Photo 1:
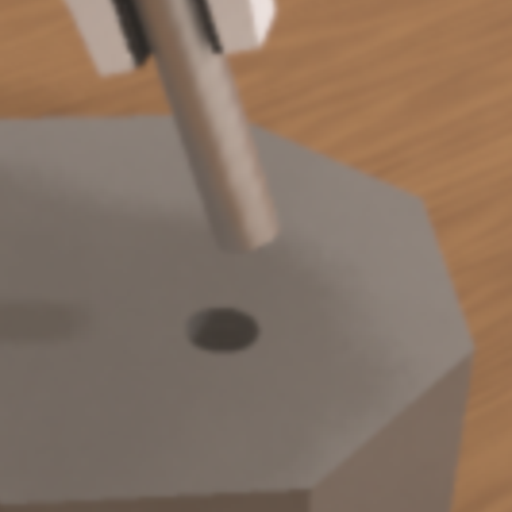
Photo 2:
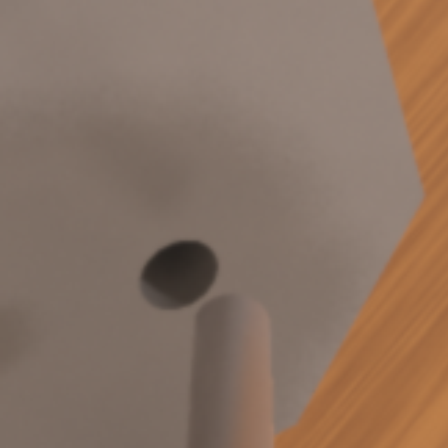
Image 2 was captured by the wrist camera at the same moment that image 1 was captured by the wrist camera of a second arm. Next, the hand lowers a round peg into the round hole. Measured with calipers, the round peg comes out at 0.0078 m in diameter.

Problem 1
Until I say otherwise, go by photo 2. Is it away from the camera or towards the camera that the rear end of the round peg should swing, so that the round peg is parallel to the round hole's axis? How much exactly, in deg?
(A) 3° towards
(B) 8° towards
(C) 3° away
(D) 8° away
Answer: D
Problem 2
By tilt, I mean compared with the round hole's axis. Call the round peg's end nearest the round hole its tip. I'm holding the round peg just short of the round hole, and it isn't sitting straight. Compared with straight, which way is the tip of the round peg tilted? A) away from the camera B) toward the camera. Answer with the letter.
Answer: A
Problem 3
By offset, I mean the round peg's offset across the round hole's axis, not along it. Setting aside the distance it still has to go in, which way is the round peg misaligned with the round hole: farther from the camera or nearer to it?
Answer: Nearer
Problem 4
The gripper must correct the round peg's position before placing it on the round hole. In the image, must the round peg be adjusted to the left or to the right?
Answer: To the left
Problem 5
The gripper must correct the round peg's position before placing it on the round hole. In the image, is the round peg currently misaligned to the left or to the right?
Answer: To the right
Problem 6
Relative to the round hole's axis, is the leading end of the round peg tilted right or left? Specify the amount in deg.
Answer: 17° right
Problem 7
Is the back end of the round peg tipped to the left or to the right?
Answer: left
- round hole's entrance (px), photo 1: (221, 329)
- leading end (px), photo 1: (248, 237)
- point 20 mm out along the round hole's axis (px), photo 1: (227, 190)
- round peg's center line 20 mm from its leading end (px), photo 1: (199, 87)
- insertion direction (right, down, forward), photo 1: [-0.05, 0.80, 0.60]
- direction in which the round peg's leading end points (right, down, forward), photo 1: [0.26, 0.81, 0.52]
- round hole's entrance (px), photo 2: (179, 275)
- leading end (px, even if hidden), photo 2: (231, 322)
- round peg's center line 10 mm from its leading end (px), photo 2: (230, 396)
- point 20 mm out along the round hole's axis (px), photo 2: (235, 408)
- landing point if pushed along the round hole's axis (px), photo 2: (198, 249)
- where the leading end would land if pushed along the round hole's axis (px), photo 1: (244, 318)
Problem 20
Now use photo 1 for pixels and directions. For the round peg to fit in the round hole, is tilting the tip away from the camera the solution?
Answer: Yes
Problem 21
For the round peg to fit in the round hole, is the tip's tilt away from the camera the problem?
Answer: No
